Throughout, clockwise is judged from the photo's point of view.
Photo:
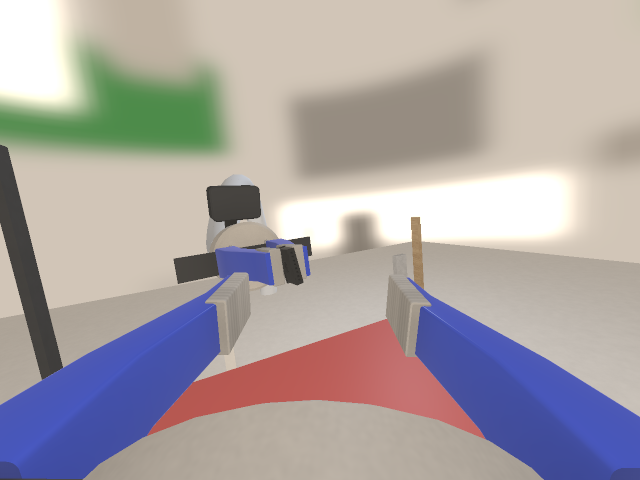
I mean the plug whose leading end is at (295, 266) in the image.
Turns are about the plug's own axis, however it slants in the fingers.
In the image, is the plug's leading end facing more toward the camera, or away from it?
Toward
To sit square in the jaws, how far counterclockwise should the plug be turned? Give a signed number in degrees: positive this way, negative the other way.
-8
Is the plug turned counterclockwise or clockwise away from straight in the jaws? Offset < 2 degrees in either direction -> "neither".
Counterclockwise
